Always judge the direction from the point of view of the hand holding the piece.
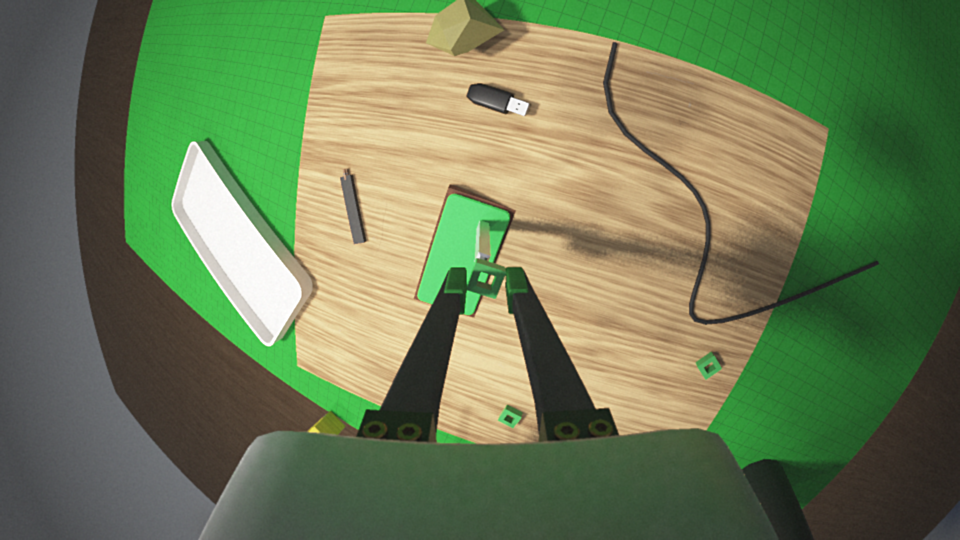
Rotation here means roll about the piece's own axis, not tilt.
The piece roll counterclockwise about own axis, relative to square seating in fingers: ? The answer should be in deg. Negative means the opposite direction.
-19.0
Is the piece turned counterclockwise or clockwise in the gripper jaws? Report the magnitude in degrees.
Clockwise, 19.0°
